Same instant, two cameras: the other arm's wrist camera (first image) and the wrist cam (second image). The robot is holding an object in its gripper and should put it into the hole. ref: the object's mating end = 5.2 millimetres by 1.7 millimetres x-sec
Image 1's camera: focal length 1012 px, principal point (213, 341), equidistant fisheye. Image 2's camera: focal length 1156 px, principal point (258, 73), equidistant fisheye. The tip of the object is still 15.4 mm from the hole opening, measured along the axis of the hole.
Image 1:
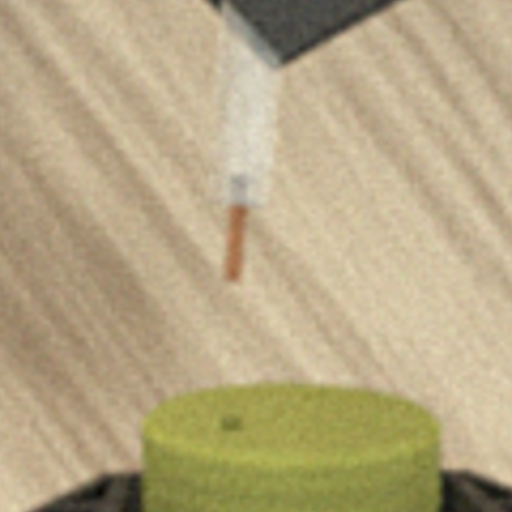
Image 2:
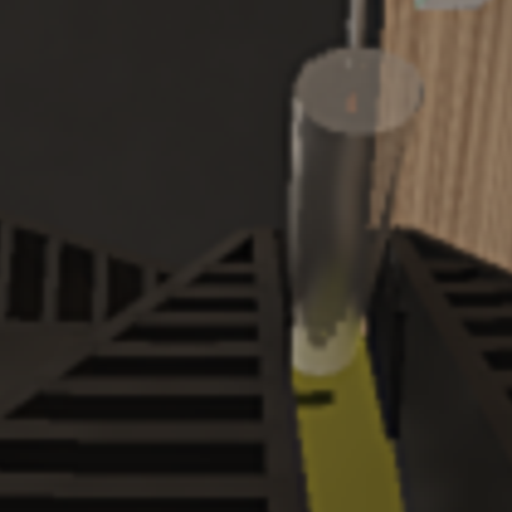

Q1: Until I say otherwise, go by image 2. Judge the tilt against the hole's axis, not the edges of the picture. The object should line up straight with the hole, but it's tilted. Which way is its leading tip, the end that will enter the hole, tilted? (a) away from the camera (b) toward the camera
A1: a
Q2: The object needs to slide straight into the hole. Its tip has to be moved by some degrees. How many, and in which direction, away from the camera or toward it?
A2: 4 degrees, toward the camera.
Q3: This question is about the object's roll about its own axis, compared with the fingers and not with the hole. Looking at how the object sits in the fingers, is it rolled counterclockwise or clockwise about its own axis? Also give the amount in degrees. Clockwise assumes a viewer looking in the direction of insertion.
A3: Can't tell exactly from this view: somewhere between 11 degrees clockwise and 20 degrees counterclockwise. A closer look or another angle would help.
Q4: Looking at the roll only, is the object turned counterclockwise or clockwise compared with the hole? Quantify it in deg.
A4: Unclear from this view: somewhere between 15 degrees clockwise and 15 degrees counterclockwise. A closer look or another angle would help.
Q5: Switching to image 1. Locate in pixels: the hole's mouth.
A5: (231, 423)
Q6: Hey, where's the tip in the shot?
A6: (232, 279)
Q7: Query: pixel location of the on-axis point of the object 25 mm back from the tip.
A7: (251, 40)
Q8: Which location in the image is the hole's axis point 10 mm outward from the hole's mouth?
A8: (231, 331)
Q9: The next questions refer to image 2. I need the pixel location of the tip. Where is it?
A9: (317, 364)
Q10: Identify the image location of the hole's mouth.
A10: (314, 398)
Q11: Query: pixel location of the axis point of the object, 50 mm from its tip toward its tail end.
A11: (339, 225)
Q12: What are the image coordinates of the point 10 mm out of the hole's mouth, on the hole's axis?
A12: (316, 377)
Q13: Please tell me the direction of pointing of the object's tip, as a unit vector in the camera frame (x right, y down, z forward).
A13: [0.01, 0.47, 0.88]
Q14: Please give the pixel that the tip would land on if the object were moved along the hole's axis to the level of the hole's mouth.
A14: (314, 398)
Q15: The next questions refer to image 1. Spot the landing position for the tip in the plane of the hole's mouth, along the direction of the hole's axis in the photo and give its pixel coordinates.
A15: (231, 423)
